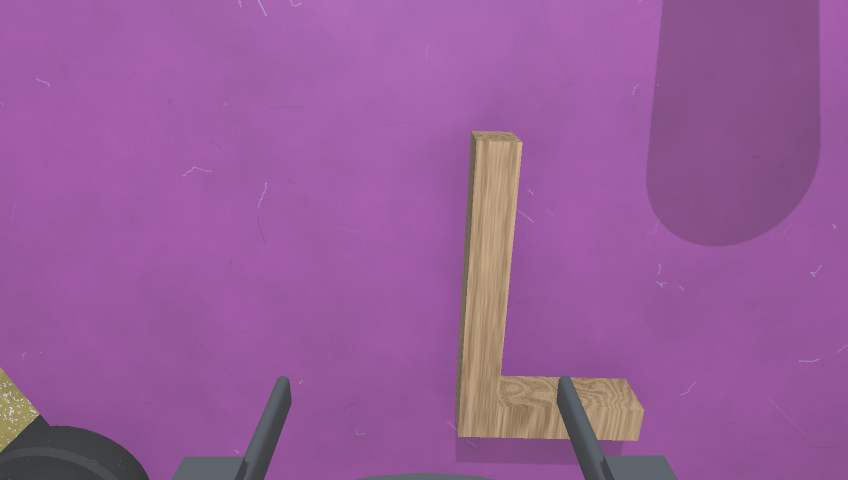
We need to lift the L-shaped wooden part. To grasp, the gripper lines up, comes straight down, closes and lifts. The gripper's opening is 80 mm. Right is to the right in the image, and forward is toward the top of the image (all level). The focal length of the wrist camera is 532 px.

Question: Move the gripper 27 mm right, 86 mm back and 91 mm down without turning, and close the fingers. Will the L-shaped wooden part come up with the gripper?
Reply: No

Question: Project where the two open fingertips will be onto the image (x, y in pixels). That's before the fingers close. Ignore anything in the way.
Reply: (398, 421) and (552, 420)

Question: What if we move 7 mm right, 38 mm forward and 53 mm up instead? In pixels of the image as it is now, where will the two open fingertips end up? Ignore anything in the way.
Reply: (242, 394) and (679, 393)

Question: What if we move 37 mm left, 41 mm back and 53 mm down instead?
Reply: (240, 394) and (430, 394)
